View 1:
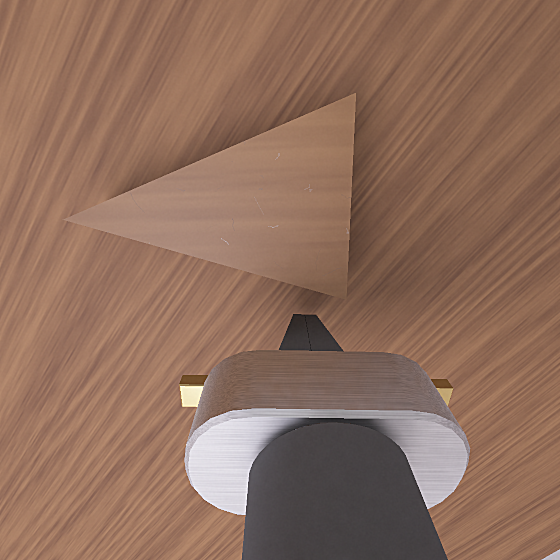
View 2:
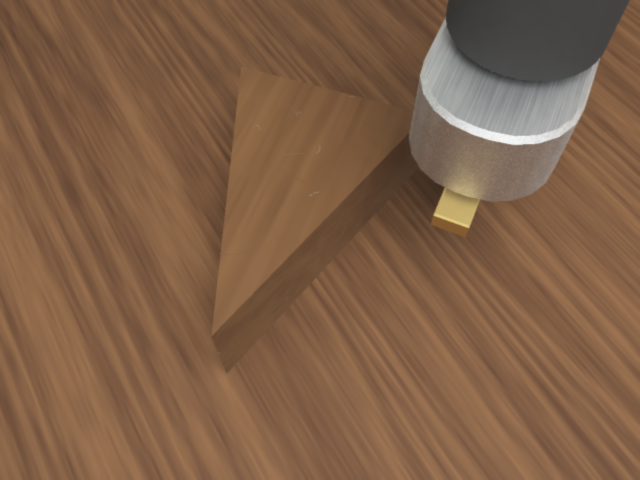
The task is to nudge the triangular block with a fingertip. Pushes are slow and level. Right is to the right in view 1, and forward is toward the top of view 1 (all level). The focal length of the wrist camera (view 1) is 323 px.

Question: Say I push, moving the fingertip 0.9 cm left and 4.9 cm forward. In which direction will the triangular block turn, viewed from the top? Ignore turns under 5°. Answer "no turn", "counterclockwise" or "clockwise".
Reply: counterclockwise

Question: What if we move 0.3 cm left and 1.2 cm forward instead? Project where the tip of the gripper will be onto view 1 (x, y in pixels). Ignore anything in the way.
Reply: (298, 297)
